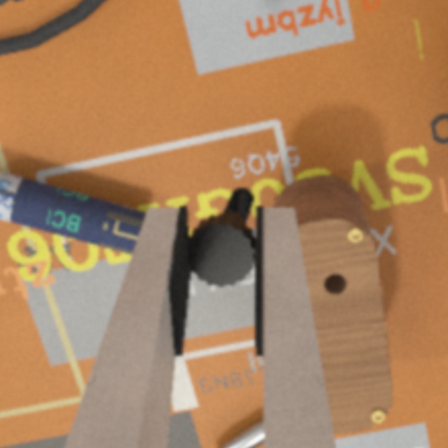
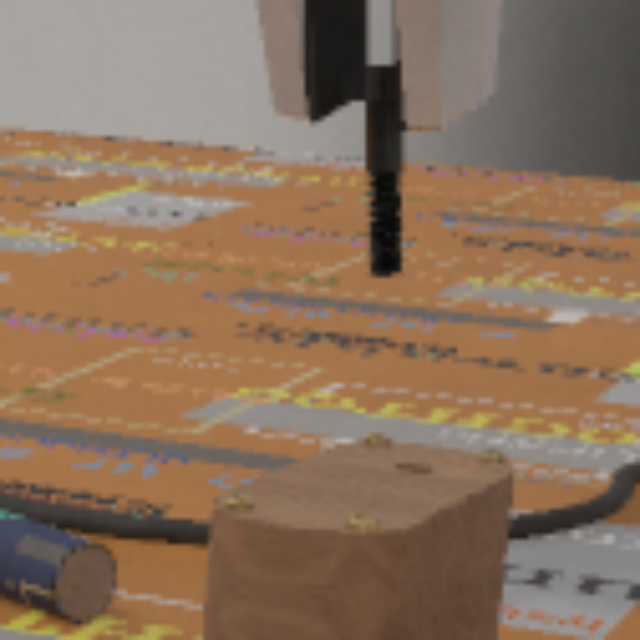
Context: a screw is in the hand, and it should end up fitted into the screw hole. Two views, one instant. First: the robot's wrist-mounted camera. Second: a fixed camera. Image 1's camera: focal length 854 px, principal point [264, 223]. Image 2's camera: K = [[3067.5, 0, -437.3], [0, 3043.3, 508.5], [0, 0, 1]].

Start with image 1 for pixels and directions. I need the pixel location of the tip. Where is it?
[242, 198]
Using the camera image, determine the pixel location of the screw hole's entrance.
[335, 284]
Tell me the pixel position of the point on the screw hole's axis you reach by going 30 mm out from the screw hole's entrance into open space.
[344, 337]
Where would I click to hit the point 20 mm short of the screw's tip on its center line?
[230, 229]
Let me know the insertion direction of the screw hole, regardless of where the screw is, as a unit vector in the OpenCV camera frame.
[0.00, -0.37, 0.93]
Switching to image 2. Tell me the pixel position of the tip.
[385, 274]
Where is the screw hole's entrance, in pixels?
[414, 468]
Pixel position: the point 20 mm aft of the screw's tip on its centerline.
[384, 153]
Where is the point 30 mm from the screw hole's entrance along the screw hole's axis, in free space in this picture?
[434, 275]
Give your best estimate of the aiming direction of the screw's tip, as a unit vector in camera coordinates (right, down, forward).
[0.05, 0.99, 0.15]
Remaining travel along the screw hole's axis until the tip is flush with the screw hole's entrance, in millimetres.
24 mm
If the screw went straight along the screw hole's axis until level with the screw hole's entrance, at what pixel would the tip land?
[372, 415]
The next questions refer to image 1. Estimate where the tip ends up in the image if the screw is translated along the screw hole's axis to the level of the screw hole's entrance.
[244, 167]
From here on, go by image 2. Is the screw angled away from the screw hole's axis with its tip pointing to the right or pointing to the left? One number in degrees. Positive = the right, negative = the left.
6
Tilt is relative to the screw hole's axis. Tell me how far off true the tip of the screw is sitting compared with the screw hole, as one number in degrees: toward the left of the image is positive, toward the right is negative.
-6°
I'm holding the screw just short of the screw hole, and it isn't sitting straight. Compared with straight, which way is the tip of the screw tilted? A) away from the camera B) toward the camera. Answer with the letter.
B
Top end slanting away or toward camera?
away
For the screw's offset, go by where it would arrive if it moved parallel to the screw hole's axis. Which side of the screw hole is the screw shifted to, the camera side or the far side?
The far side, 42 mm.
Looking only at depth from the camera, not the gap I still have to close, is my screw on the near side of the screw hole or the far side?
It's on the far side.
